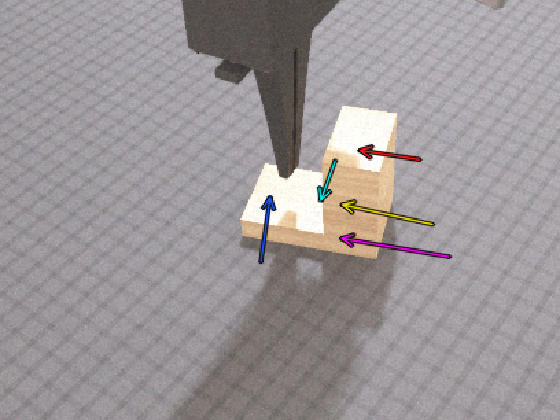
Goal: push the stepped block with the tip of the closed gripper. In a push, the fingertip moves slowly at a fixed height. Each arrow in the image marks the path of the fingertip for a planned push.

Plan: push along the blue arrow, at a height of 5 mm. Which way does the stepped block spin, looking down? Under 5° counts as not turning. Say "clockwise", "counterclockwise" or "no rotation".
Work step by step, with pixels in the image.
The push goes from (260, 261) to (270, 197).
In the image, it goes mostly up.
The center of mass is at (343, 188). Projected to the push's height, it's at (343, 216).
The push's line passes left of the center of mass.
Pushing up, left of the center of mass, turns it clockwise.
Answer: clockwise
